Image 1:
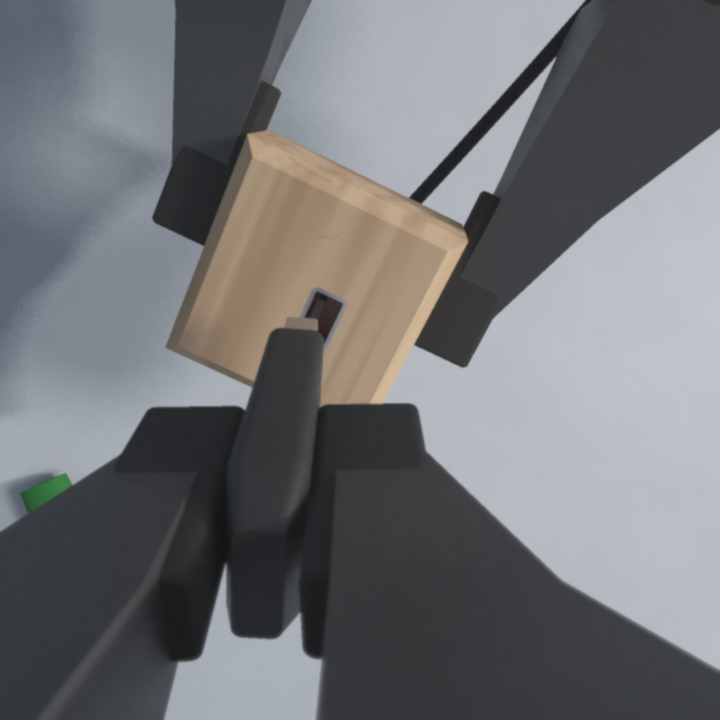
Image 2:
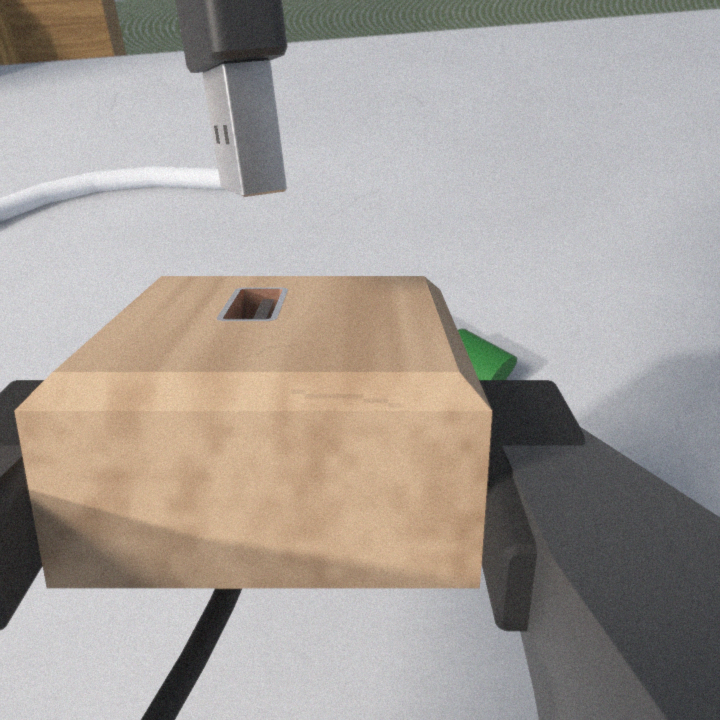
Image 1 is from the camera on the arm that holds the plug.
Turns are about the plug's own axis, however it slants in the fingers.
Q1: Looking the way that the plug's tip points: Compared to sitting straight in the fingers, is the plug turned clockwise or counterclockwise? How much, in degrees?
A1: Clockwise, 5°
